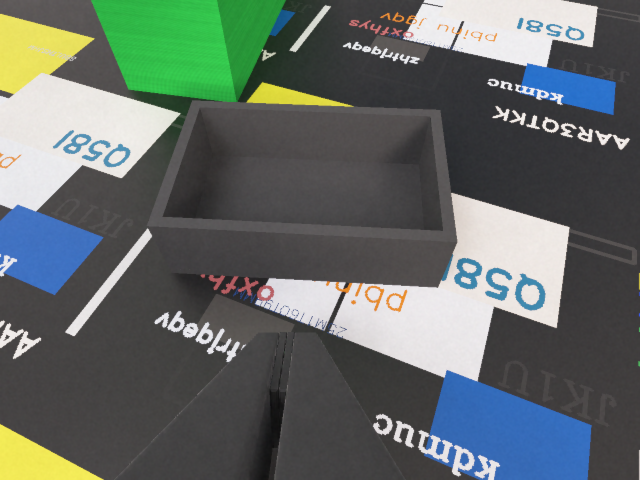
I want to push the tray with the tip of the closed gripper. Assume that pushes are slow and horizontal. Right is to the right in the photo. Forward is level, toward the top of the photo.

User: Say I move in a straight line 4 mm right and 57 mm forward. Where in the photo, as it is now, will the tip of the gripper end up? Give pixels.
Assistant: (307, 201)

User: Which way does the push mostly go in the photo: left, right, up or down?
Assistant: up

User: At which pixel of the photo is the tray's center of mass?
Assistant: (309, 196)

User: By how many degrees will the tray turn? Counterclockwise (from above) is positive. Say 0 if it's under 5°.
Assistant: 0

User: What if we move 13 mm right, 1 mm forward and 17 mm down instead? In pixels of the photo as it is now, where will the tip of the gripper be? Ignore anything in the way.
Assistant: (334, 373)

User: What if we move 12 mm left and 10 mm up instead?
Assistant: (237, 342)
